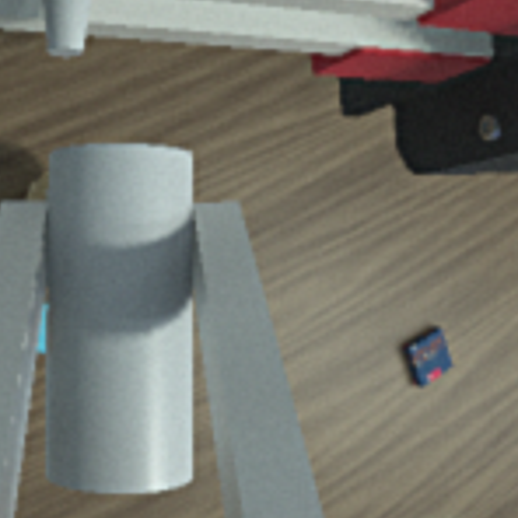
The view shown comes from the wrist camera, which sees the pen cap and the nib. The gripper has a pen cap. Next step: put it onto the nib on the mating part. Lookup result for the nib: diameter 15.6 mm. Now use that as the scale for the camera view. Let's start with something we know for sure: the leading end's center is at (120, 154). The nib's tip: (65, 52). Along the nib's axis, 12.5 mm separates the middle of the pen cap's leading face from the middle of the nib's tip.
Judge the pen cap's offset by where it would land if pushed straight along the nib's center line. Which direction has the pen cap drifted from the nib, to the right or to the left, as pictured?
It has drifted to the right.
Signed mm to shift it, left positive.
8 mm
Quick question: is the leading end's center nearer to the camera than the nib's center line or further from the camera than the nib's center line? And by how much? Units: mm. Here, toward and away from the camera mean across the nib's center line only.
further, 8 mm
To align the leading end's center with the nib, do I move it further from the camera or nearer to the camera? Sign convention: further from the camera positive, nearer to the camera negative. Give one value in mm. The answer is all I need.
-8
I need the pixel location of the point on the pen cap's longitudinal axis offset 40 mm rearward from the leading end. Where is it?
(119, 436)
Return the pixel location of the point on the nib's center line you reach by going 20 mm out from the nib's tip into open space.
(62, 200)
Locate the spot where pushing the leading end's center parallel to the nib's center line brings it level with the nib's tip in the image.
(121, 68)
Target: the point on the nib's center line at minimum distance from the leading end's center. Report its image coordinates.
(63, 144)
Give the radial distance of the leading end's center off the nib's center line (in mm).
12 mm
